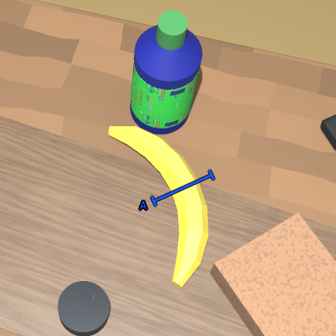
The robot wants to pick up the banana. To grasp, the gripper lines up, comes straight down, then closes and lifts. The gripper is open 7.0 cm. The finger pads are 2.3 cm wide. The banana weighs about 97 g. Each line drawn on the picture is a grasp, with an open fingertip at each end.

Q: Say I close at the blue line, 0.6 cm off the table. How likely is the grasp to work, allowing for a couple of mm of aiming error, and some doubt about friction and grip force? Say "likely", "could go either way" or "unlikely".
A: likely
